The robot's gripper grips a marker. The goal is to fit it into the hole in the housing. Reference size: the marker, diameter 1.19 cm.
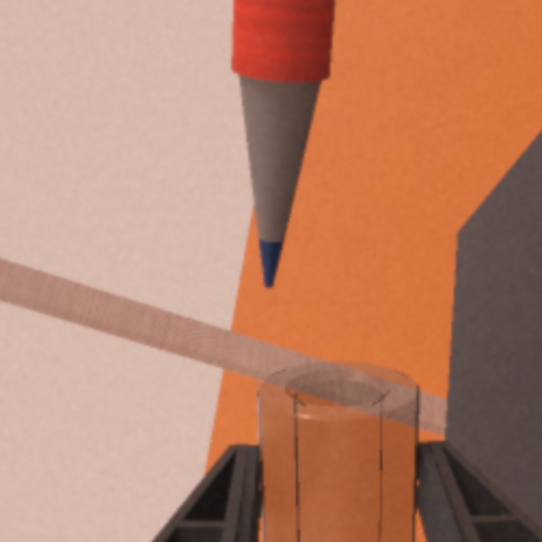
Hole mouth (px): (338, 387)
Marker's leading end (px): (268, 286)
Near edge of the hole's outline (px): (339, 403)
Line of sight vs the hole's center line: 70°
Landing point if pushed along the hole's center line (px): (272, 397)
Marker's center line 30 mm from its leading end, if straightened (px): (260, 44)
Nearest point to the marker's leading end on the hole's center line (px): (337, 279)
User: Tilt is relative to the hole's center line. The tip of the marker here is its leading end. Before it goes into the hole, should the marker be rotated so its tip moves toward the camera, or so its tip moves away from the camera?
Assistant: It should be rotated so its tip moves toward the camera.
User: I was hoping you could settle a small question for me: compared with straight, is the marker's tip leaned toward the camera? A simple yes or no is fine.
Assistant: No
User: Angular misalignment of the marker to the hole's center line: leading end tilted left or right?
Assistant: Left
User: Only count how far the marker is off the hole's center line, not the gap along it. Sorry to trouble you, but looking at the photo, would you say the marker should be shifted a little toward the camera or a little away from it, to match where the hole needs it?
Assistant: away
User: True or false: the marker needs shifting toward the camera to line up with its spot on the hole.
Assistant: False
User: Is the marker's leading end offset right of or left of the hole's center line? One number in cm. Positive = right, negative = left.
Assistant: -0.94
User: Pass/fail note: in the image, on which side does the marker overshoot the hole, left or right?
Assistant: Left
